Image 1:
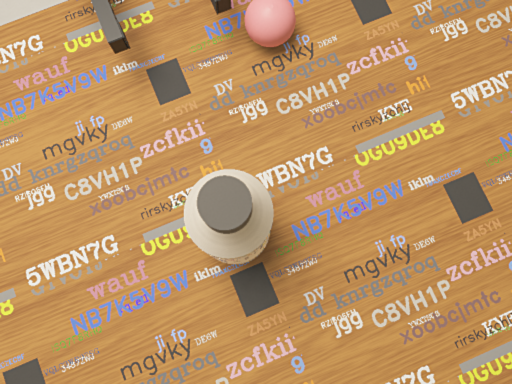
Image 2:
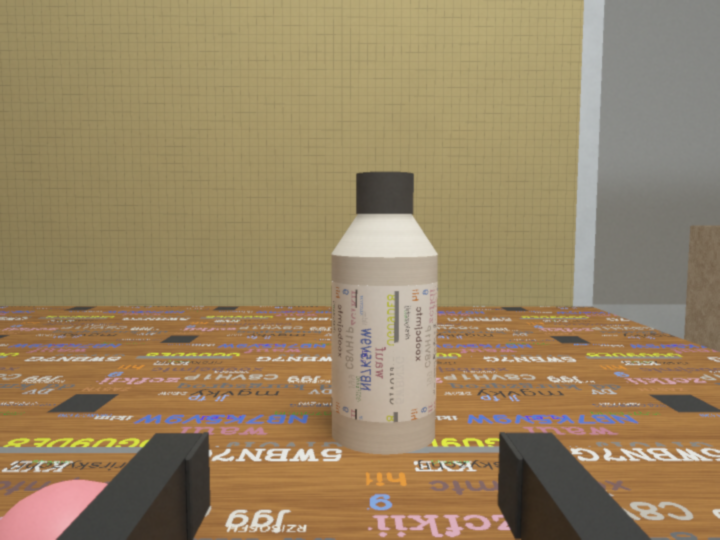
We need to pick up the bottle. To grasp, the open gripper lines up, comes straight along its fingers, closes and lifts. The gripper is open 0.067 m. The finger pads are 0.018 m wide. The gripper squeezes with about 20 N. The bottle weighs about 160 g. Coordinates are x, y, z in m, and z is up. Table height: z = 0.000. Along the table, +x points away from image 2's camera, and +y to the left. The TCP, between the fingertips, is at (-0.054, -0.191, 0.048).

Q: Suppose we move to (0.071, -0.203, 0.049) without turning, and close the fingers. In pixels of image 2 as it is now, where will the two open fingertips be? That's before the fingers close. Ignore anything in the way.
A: (310, 345) and (456, 345)

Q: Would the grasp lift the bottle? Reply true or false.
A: false

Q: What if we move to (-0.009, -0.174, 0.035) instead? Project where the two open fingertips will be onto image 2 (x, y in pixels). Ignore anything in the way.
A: (195, 445) and (407, 445)

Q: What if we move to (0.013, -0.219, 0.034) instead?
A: (339, 425) and (527, 425)

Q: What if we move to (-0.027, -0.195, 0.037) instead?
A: (250, 464) and (487, 463)
